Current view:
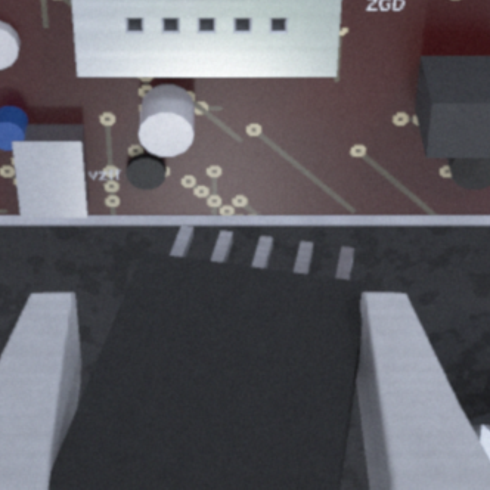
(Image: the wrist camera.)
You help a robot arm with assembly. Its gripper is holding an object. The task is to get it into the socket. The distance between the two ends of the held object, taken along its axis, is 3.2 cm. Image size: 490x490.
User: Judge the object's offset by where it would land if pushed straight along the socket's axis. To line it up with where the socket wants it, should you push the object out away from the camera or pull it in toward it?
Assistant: Pull in

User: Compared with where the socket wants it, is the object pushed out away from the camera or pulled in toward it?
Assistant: Pushed out

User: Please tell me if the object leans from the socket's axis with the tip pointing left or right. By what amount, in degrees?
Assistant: right, 12 degrees

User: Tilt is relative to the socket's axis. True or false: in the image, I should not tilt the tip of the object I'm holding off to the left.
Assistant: False

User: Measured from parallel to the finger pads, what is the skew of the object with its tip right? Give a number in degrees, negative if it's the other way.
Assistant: 12

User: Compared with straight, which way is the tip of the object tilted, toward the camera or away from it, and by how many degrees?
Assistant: Away from the camera, 5°

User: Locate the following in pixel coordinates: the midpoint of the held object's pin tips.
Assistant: (266, 241)

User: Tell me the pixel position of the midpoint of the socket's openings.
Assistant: (206, 25)

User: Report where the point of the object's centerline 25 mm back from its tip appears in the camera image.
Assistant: (204, 460)

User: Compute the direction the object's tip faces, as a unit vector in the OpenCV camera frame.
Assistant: [0.20, -0.46, 0.86]

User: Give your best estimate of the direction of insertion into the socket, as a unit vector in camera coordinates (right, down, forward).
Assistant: [0.00, -0.54, 0.84]

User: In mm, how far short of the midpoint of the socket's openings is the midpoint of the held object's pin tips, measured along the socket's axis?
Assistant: 21.4 mm

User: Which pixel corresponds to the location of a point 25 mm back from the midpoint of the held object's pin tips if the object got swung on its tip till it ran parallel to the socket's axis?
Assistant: (278, 486)

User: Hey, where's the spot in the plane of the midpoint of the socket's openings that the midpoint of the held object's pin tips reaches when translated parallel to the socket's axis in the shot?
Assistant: (259, 98)
